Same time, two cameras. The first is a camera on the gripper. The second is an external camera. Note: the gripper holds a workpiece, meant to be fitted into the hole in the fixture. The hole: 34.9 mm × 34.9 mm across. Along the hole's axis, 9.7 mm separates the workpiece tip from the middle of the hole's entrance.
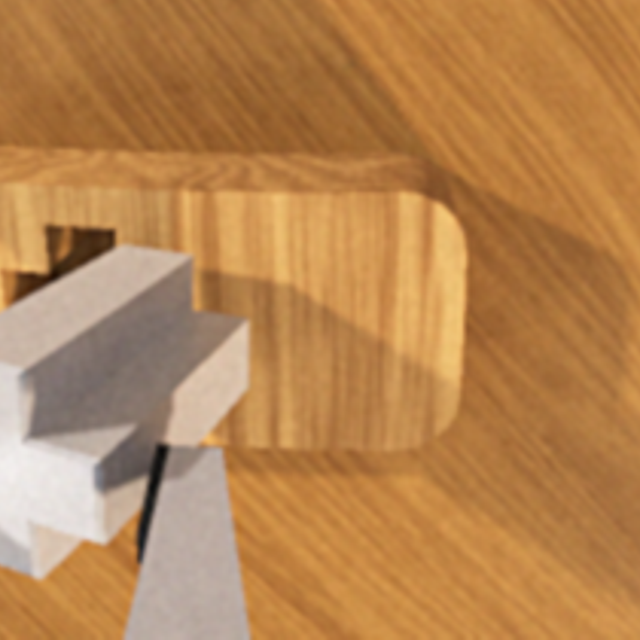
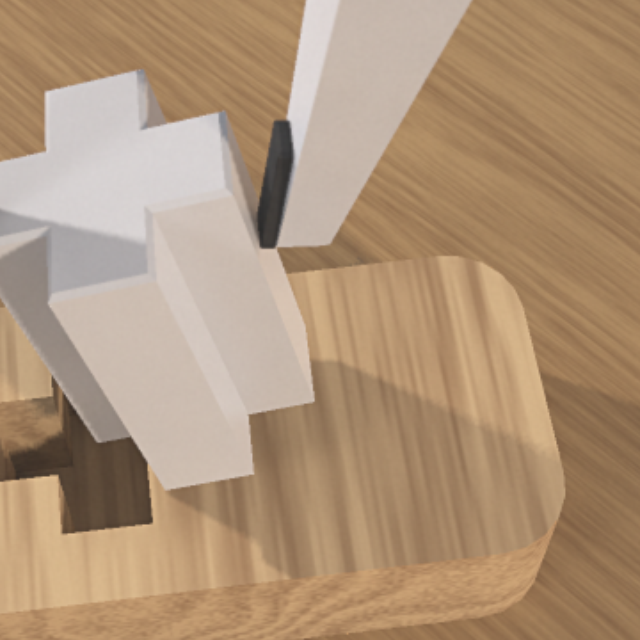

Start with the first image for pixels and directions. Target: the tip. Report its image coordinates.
[160, 336]
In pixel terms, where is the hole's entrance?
[85, 309]
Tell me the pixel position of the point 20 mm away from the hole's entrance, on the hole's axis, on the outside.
[49, 353]
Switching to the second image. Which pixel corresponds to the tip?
[203, 387]
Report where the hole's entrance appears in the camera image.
[99, 429]
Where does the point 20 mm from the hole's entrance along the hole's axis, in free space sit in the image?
[84, 368]
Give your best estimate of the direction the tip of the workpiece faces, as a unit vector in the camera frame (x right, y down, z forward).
[0.25, 0.49, 0.84]
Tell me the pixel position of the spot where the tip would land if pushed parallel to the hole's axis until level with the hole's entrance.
[206, 416]
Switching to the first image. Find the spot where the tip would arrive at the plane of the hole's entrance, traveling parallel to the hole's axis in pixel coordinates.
[172, 314]
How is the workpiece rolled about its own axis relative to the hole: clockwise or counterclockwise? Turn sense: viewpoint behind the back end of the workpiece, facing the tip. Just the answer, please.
clockwise
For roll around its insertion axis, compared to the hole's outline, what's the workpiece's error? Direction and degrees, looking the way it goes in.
Clockwise 2°
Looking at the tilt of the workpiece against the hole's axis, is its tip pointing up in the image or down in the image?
down
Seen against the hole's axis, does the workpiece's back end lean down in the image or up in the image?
up
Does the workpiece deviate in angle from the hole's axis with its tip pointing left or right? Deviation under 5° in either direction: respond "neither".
right
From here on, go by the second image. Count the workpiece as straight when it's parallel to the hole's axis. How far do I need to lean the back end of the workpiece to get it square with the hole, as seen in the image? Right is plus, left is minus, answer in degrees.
11°
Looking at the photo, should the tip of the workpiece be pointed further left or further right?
It should be pointed further left.
